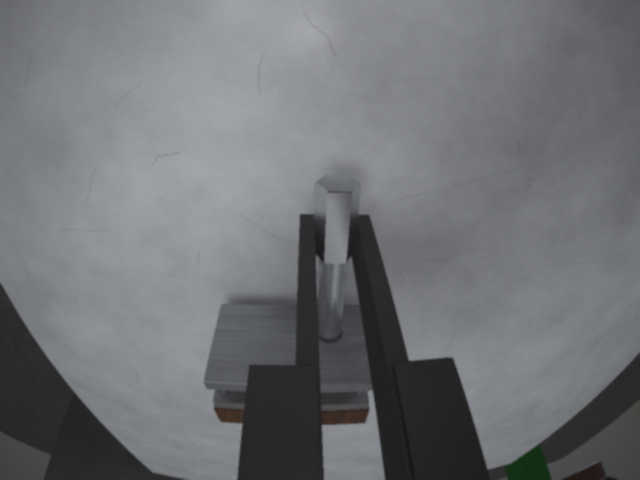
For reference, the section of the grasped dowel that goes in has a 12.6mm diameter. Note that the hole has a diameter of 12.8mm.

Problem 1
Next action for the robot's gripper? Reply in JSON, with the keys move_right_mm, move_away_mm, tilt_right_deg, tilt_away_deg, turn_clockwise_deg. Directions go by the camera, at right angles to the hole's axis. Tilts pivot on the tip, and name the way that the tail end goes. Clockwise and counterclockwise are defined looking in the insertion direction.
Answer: {"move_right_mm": 0.0, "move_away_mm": 0.1, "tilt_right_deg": 0, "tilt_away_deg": 0, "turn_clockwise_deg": 0}

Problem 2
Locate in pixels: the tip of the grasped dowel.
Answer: (329, 329)

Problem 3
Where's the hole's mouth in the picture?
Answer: (329, 332)

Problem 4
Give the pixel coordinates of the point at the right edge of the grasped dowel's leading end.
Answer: (341, 329)

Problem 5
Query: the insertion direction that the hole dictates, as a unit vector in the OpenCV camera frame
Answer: [-0.02, 0.82, 0.58]

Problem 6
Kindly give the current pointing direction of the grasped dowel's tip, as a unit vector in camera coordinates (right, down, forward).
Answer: [-0.02, 0.82, 0.58]

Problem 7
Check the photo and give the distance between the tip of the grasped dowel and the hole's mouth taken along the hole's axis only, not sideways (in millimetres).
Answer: 2.5

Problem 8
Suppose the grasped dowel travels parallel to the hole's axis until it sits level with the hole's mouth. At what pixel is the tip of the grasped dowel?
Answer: (329, 332)
